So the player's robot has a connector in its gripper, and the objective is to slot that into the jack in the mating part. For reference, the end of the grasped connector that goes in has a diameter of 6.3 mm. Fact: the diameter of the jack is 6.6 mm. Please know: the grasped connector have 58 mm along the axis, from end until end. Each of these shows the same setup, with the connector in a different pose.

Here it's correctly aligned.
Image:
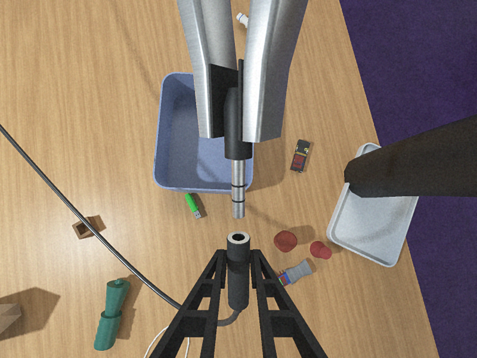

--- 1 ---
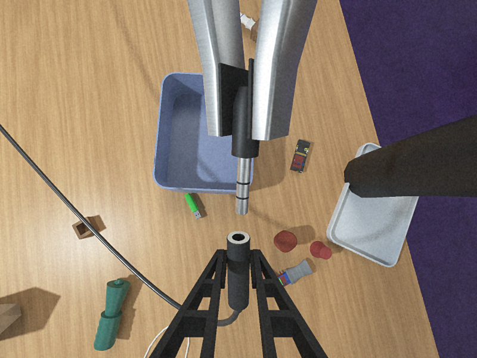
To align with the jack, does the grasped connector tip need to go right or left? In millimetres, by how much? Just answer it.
1.5 mm left
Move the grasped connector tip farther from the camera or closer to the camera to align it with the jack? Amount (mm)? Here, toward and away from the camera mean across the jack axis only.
2.9 mm closer
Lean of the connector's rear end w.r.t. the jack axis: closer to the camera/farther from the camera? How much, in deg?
2° closer
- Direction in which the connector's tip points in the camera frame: [-0.05, 0.94, 0.34]

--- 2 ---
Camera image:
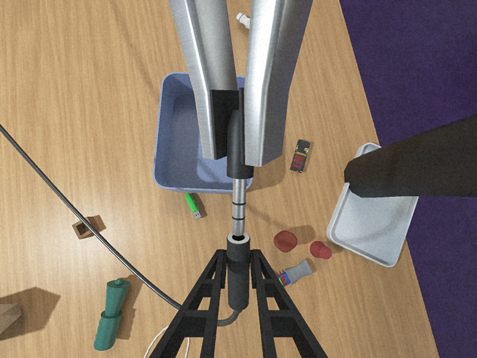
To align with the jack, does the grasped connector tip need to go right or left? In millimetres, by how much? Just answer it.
0.3 mm right
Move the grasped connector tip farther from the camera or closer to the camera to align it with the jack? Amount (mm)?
1.7 mm farther
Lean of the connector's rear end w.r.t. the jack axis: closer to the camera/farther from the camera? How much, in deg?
2° farther
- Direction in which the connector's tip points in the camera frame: [-0.03, 0.96, 0.28]

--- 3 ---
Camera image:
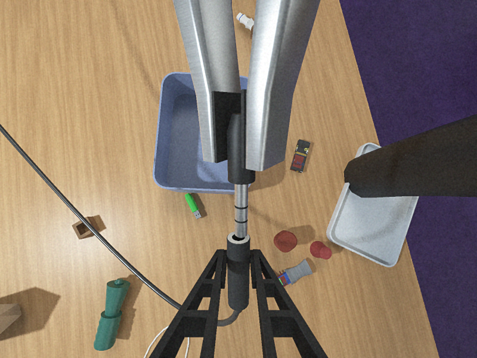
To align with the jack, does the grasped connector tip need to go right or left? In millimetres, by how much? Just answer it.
1.3 mm left
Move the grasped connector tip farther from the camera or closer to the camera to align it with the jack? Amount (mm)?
1.0 mm farther
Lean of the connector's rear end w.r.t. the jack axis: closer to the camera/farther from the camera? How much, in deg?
3° closer
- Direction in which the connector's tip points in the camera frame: [0.00, 0.93, 0.37]

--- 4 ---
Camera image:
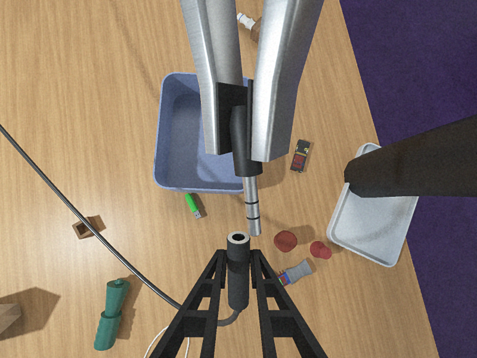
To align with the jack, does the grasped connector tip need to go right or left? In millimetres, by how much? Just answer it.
8.1 mm left
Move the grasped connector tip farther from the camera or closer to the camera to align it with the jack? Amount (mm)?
4.8 mm farther
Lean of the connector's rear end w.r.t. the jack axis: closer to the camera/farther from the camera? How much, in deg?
3° farther
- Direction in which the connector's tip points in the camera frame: [0.11, 0.96, 0.26]

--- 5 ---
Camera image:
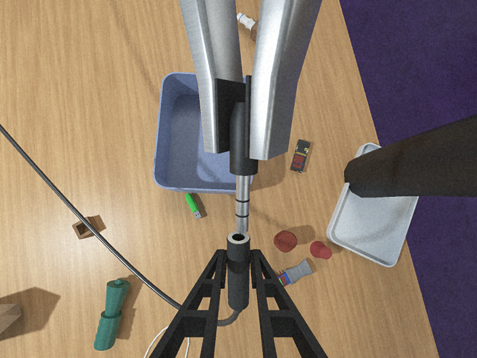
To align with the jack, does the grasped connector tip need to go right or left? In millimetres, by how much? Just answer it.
1.6 mm left
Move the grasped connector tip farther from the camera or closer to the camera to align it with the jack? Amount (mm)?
3.7 mm farther
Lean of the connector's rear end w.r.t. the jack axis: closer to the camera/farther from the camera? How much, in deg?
1° closer
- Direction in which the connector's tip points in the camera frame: [-0.02, 0.94, 0.33]

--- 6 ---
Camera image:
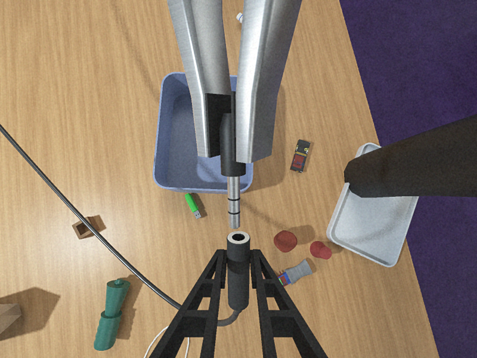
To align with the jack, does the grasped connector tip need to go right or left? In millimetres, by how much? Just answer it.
2.0 mm right
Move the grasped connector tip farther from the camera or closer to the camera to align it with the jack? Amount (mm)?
6.8 mm closer
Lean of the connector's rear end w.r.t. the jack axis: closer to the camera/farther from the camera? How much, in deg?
0°
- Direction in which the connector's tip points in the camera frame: [0.01, 0.95, 0.31]

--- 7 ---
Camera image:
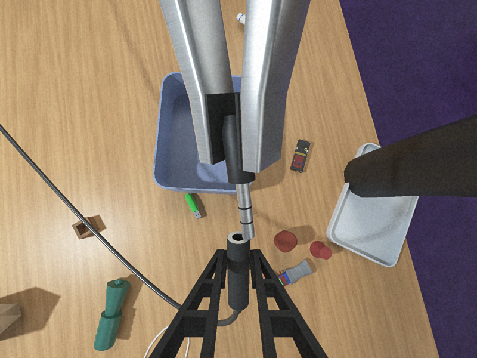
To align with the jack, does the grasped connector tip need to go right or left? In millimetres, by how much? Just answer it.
5.2 mm left
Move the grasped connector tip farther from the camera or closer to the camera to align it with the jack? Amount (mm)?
2.8 mm farther
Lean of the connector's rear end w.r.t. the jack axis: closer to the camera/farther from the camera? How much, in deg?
1° farther
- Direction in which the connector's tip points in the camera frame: [0.12, 0.95, 0.30]
